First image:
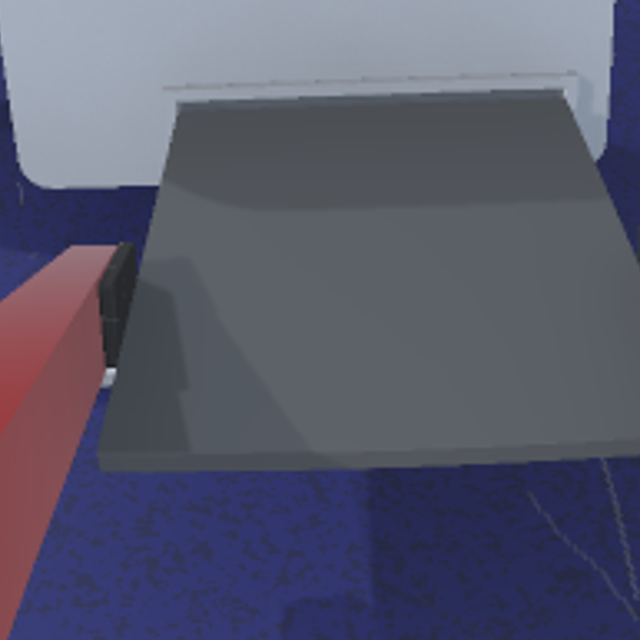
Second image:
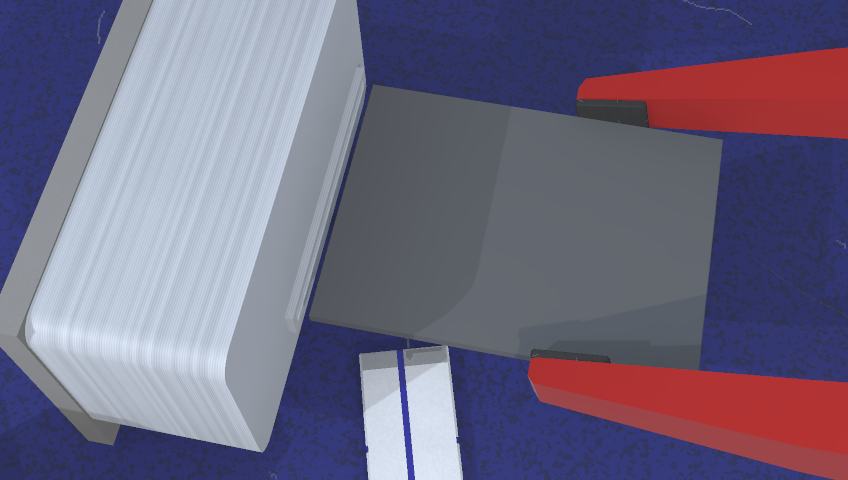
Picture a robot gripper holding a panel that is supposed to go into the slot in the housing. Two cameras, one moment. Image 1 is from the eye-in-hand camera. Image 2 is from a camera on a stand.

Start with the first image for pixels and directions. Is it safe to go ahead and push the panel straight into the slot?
Yes. It's lined up and straight, so guide it straight in.
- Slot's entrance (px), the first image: (372,105)
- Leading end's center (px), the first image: (372,111)
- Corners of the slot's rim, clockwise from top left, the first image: (177,103), (564,89), (563,107), (179,120)
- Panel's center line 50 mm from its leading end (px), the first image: (387,260)
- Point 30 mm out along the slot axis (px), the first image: (380,184)
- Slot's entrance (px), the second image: (332,194)
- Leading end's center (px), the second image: (342,196)
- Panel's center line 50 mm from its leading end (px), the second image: (538,229)
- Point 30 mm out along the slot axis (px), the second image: (448,214)
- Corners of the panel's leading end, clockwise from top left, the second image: (372,84), (373,90), (309,319), (308,315)
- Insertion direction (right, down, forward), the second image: [-0.98, -0.17, 0.12]
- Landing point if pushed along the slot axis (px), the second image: (332,194)
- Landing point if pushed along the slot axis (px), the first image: (372,105)
